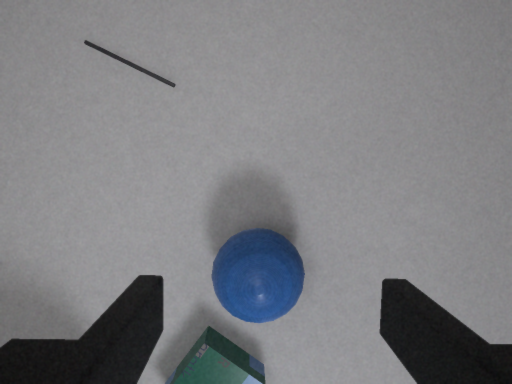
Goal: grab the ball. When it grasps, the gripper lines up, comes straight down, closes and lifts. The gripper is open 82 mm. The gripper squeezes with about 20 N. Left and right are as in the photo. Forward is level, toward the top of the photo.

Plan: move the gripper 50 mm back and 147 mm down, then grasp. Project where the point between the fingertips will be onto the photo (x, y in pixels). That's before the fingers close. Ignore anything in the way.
[260, 295]

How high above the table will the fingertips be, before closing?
38 mm

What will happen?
It's held firmly, and lifts cleanly.

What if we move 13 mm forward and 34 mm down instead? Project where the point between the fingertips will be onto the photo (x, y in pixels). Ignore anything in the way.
[268, 249]

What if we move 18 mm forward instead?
[272, 259]
